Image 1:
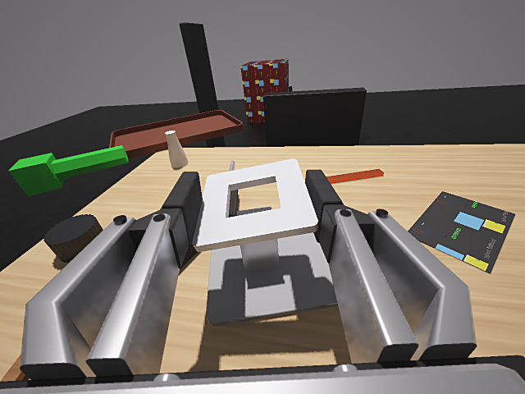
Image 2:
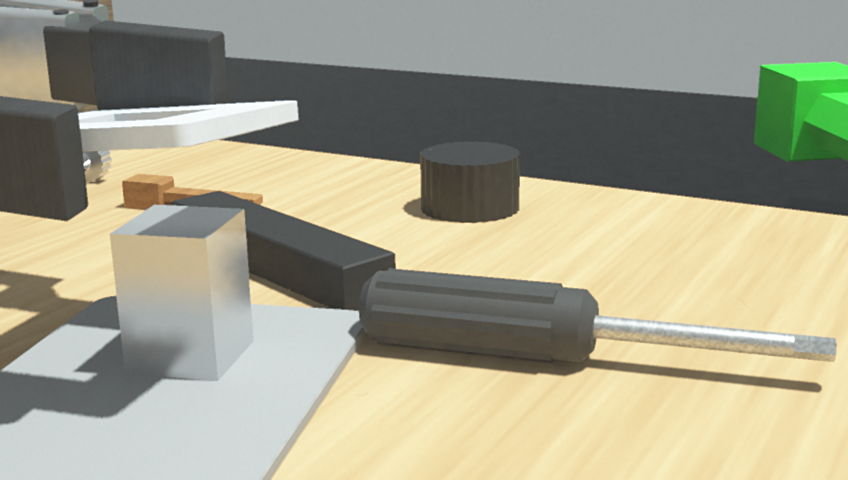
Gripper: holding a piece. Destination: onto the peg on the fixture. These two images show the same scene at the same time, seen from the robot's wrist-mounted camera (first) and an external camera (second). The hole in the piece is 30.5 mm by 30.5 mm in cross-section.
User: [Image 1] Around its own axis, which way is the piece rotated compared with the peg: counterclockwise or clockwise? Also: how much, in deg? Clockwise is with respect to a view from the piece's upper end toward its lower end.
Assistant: Clockwise, 4°
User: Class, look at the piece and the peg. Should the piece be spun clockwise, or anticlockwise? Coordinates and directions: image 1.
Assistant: anticlockwise
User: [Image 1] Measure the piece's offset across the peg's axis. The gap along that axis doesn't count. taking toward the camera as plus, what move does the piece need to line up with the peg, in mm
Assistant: -9.3 mm
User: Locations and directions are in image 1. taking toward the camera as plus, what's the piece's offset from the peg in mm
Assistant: +9.3 mm
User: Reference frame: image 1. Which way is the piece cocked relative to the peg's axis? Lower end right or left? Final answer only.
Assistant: Right
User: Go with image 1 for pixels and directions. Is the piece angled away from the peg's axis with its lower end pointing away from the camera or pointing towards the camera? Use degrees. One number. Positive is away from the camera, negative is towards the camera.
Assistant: 5
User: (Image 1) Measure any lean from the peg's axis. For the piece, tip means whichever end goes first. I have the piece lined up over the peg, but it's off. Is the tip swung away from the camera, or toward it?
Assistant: Away from the camera.
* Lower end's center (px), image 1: (254, 201)
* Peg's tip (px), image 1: (255, 219)
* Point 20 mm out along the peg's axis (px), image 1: (252, 195)
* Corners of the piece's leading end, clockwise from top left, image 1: (209, 181), (297, 164), (319, 231), (194, 253)
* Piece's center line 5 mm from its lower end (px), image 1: (252, 195)
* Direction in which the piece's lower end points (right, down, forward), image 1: [0.19, 0.76, 0.63]
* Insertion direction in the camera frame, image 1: [0.08, 0.82, 0.56]
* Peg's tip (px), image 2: (179, 220)
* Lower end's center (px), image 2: (136, 137)
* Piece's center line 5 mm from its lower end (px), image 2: (133, 116)
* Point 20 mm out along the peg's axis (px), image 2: (171, 143)
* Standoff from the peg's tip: 21.4 mm
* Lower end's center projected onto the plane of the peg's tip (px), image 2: (144, 219)
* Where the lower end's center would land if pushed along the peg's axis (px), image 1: (257, 228)
